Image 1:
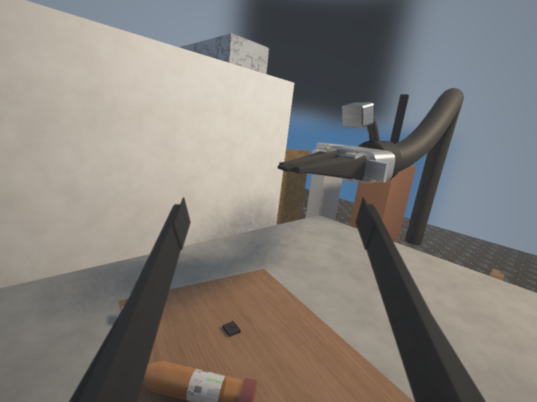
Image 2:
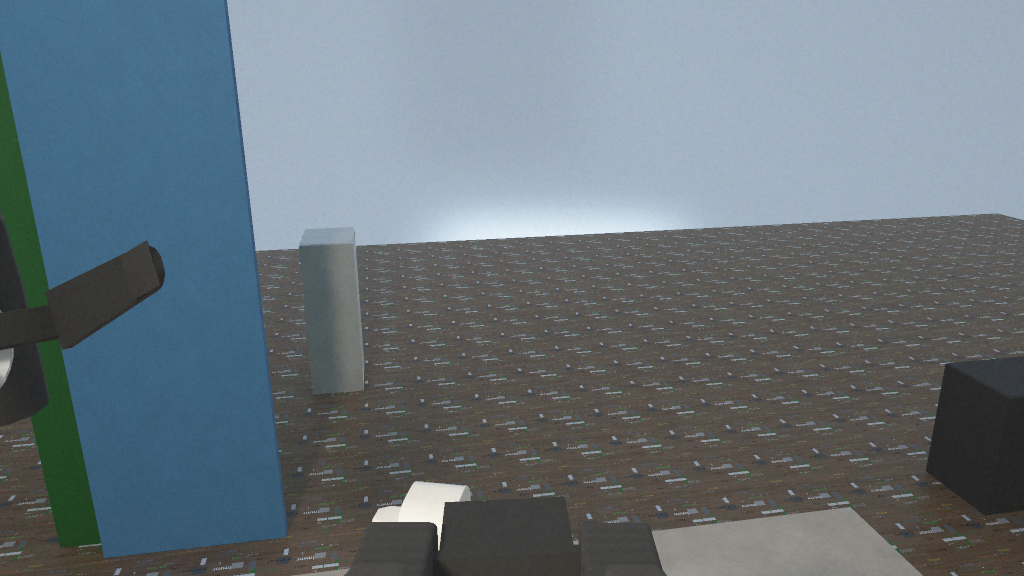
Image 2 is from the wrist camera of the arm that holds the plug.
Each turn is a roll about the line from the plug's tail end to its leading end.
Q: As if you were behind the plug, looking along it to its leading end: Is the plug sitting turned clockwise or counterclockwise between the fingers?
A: counterclockwise
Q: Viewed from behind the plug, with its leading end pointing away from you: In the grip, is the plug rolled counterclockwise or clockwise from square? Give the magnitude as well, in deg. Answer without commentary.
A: counterclockwise, 2°
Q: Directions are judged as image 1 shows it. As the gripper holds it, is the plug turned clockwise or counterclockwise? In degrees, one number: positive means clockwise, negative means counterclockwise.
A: 2
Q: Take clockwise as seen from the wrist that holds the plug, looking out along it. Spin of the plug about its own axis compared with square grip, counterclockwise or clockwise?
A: counterclockwise
